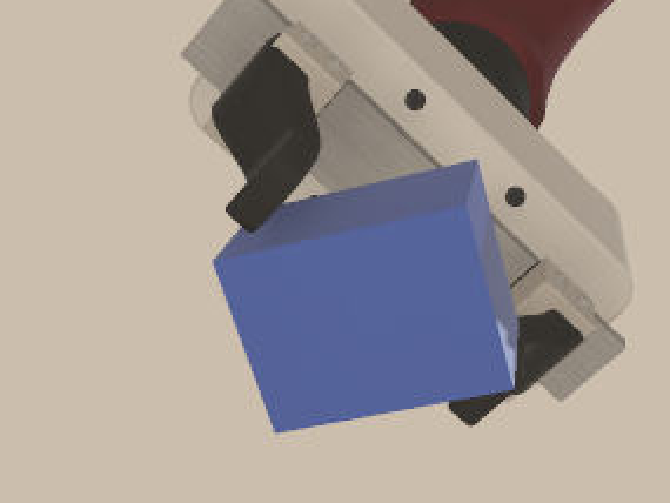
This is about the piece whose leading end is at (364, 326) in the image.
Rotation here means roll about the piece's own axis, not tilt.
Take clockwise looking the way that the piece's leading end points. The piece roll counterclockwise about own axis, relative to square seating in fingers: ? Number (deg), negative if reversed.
32
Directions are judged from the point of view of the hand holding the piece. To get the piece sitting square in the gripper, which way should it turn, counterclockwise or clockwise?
clockwise
